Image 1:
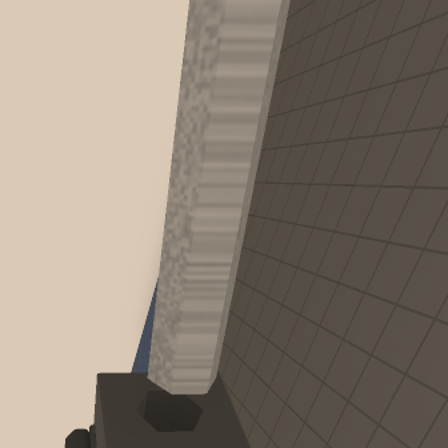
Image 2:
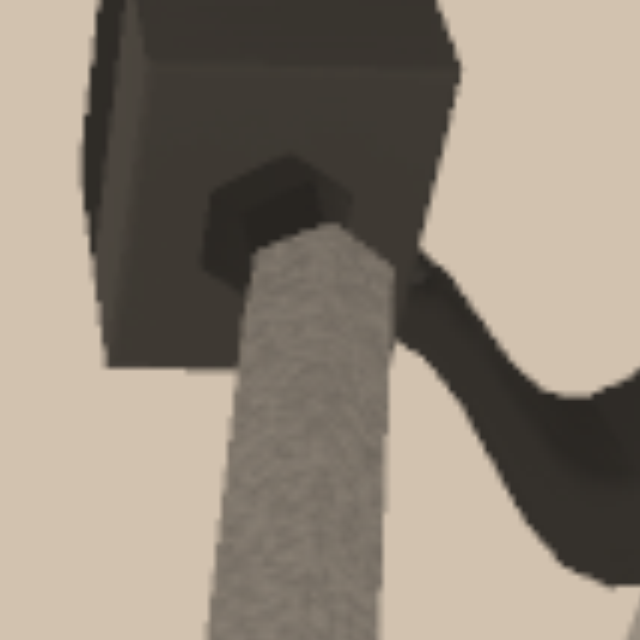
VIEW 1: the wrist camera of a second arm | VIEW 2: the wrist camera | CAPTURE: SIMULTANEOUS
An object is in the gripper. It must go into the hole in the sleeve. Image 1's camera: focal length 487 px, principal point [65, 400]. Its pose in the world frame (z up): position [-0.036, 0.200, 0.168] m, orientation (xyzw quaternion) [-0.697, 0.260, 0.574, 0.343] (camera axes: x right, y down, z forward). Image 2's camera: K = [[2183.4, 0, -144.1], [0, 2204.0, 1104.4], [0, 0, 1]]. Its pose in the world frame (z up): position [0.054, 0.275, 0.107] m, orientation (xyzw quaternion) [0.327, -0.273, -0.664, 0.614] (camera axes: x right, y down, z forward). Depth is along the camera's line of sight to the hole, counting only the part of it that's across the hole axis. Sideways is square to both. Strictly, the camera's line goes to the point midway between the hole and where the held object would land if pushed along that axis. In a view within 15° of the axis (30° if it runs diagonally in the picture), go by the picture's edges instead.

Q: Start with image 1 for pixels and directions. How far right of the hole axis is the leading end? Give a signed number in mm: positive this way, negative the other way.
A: 1
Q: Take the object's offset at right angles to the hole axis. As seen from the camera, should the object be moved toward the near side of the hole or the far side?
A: far
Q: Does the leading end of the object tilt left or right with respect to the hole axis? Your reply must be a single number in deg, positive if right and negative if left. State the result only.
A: 3
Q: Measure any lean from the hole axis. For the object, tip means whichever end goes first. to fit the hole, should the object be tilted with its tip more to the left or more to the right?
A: left
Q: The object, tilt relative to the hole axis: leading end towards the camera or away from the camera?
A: Towards
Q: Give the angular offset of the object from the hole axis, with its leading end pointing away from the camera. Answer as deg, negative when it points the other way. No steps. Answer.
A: -10
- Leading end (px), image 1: [181, 381]
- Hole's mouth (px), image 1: [169, 410]
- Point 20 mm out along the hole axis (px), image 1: [197, 276]
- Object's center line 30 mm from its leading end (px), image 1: [224, 99]
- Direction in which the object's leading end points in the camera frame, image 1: [-0.01, 0.85, 0.53]
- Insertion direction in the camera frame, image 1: [-0.01, 0.74, 0.67]
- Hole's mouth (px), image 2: [275, 231]
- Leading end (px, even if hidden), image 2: [317, 290]
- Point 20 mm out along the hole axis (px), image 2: [324, 438]
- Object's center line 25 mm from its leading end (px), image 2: [295, 568]
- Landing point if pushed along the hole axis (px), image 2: [301, 228]
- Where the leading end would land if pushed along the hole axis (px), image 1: [173, 417]
